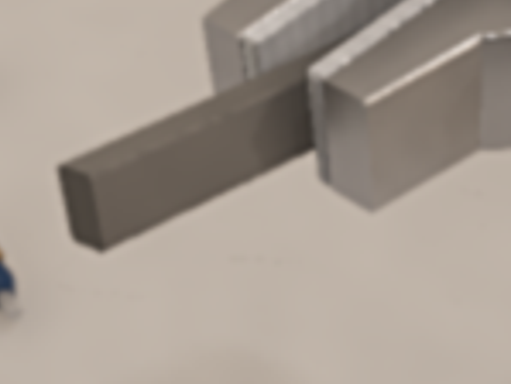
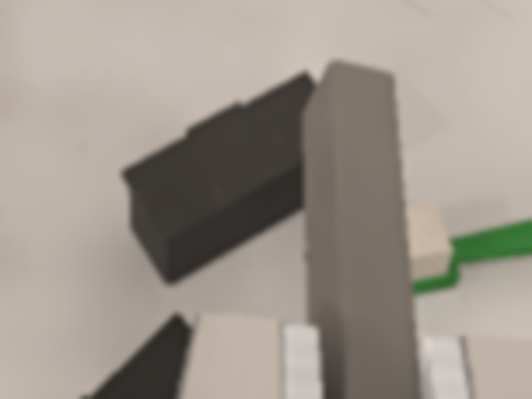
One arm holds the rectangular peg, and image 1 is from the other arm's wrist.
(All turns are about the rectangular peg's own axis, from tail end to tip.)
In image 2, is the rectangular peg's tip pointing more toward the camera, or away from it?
Away
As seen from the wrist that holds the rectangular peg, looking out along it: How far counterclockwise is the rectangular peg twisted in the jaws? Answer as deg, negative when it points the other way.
-14
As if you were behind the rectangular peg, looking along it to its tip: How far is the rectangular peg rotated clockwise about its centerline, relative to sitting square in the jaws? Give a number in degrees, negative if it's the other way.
+14
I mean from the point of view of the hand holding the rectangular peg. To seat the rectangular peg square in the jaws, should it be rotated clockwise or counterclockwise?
Counterclockwise
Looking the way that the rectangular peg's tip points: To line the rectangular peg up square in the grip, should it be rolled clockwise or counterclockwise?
Counterclockwise
